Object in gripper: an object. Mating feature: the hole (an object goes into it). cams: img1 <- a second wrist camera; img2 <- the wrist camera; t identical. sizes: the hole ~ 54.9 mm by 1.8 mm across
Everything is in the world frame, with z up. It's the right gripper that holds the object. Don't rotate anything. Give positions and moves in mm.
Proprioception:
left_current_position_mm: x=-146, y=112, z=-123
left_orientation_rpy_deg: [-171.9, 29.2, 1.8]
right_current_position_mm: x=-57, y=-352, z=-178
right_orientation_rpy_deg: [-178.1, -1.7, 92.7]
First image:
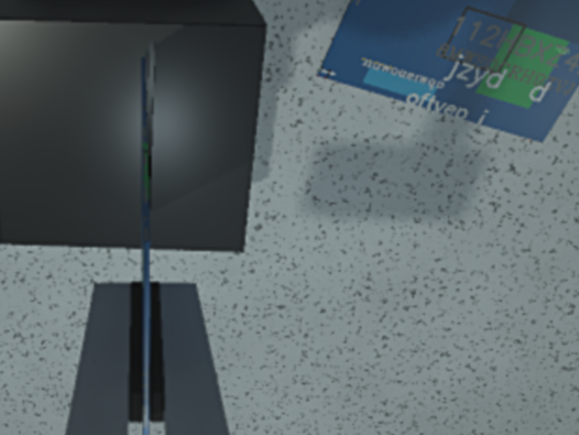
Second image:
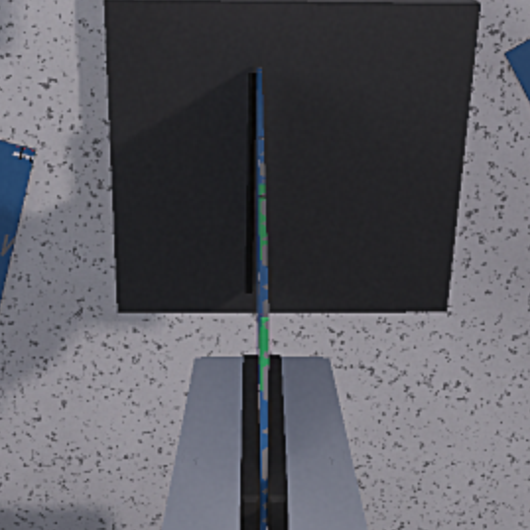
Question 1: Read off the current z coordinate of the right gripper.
-178 mm
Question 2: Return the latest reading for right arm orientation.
[-178.1, -1.7, 92.7]
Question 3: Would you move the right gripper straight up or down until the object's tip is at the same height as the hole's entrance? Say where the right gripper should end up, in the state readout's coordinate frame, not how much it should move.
x=-57, y=-352, z=-181
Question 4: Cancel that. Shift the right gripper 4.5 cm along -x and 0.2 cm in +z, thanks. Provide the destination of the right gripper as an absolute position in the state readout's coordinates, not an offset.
x=-102, y=-352, z=-176
